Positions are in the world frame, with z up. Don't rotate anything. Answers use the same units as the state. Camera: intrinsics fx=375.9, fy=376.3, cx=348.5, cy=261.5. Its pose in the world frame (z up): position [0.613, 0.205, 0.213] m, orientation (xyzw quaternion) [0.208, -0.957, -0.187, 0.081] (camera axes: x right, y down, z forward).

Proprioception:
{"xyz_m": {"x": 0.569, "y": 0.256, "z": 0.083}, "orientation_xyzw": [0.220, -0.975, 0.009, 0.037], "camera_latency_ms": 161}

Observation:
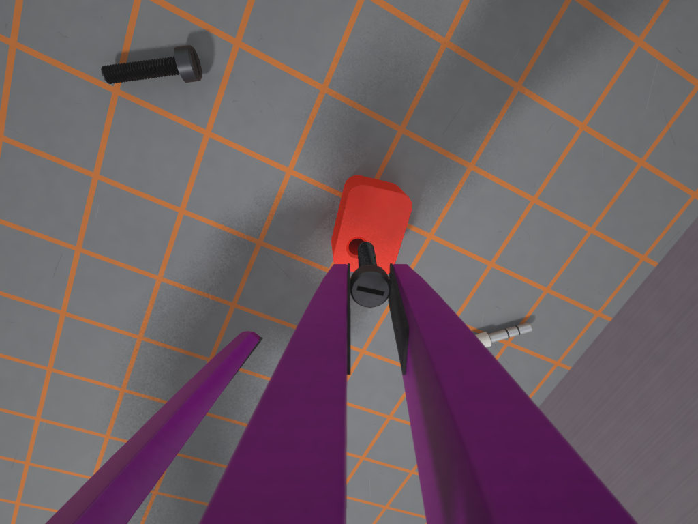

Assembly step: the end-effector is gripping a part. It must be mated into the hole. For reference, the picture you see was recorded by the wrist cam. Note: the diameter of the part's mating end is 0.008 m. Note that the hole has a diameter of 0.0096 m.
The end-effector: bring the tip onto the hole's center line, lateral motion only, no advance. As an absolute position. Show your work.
Now at {"x": 0.569, "y": 0.256, "z": 0.083}
Move by {"x": -0.002, "y": 0.007, "z": 0.000}
x: 0.569 - 0.002 = 0.567
y: 0.256 + 0.007 = 0.263
z: 0.083 + 0.000 = 0.083
Final answer: {"x": 0.567, "y": 0.263, "z": 0.083}
